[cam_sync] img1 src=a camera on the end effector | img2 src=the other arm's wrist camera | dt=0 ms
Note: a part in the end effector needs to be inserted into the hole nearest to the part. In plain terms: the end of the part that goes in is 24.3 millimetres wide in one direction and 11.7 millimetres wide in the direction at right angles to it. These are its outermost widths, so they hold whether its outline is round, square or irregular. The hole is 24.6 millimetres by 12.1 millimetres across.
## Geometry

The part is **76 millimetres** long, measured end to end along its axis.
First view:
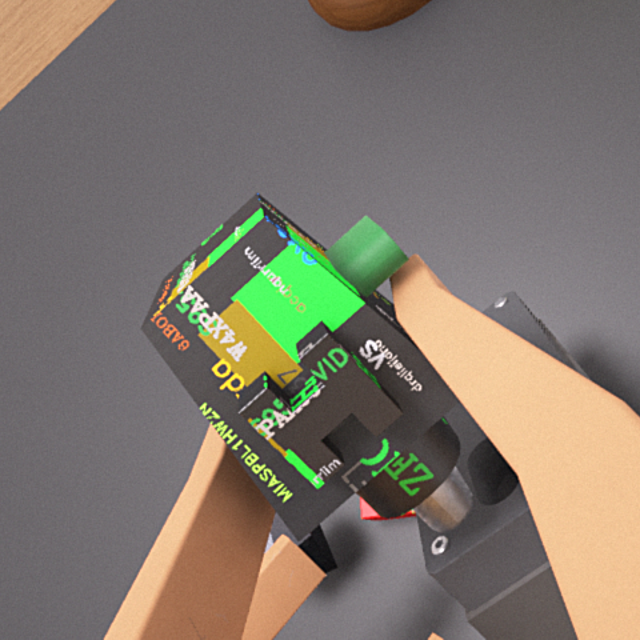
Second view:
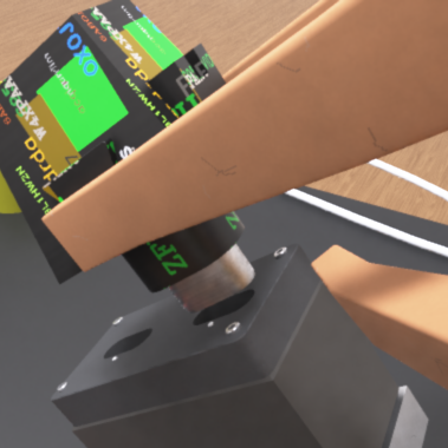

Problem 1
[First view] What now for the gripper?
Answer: Twist the part 9.0 deg clockwise, as seen from its tail end. Move the part 12.4 mm right and 8.1 mm away from the camera. Then push it straight in.

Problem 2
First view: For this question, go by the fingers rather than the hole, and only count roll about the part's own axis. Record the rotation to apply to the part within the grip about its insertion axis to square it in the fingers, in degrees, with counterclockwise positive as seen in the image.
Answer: -10.2°
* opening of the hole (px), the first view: x=492, y=468
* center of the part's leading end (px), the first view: x=444, y=496
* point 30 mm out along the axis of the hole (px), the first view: x=413, y=383
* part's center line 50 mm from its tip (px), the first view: x=294, y=342
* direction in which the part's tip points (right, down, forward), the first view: [0.66, 0.71, 0.27]
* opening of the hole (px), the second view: x=222, y=307
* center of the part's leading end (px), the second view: x=220, y=293
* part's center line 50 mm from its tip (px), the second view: x=112, y=143
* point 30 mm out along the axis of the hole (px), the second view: x=166, y=230
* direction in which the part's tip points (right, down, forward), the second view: [0.57, 0.75, 0.33]
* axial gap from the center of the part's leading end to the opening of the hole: 8.8 mm
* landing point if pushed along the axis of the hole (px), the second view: x=237, y=316
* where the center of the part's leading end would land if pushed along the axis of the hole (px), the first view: x=468, y=520

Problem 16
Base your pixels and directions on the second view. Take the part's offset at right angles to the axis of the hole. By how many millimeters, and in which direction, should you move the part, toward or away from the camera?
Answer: 14.7 mm away from the camera
